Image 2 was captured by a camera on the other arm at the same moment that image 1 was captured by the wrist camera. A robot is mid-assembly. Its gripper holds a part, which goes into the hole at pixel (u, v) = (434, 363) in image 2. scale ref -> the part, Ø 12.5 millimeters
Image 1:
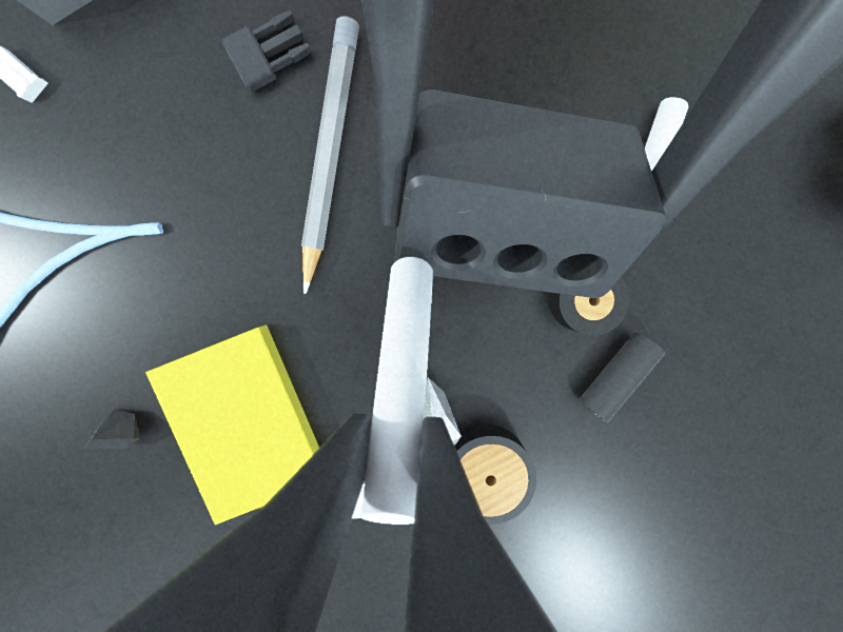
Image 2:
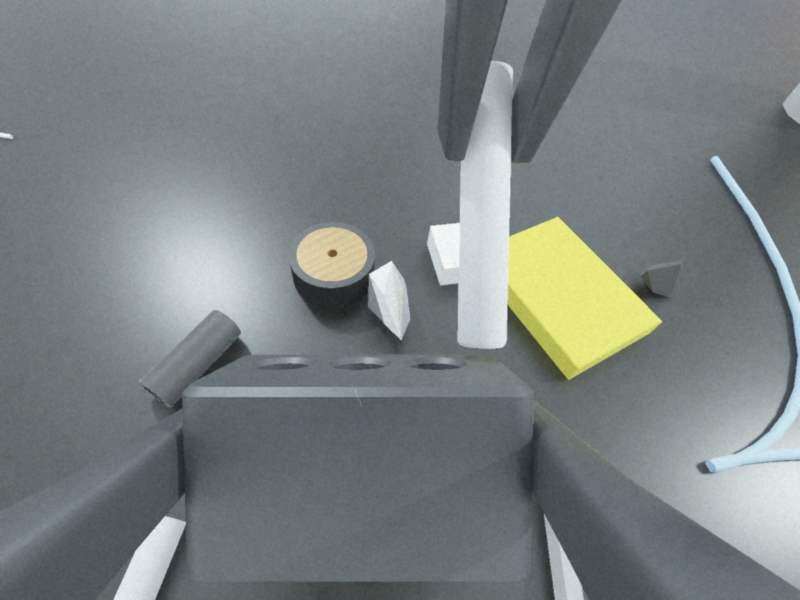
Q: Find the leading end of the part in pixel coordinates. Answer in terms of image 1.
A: (412, 269)

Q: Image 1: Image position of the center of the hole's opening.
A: (458, 253)

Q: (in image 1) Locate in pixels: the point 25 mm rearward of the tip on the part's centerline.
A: (405, 342)

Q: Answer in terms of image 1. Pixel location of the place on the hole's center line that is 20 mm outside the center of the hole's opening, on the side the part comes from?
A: (457, 310)

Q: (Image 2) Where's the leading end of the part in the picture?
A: (481, 345)

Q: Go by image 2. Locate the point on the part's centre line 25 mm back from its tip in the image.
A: (483, 248)

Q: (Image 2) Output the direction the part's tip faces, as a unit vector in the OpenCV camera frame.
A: [-0.01, 1.00, 0.05]

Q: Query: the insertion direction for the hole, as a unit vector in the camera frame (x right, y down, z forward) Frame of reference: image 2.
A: [0.00, 1.00, 0.06]

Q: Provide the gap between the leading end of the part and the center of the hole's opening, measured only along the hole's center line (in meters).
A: 0.0036

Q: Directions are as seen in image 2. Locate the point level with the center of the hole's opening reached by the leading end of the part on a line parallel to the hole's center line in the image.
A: (481, 358)

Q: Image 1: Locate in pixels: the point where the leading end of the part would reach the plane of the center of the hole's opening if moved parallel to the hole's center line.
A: (413, 259)

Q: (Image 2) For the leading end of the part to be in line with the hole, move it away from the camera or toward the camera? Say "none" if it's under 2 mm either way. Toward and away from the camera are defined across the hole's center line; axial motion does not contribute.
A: toward

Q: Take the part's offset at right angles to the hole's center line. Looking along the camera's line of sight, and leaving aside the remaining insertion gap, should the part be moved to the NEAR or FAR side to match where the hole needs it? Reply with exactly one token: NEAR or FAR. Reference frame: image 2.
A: NEAR

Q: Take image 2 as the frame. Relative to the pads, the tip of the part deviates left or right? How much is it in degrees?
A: 1.1 degrees left

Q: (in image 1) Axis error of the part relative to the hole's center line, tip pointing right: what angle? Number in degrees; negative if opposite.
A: 0.7
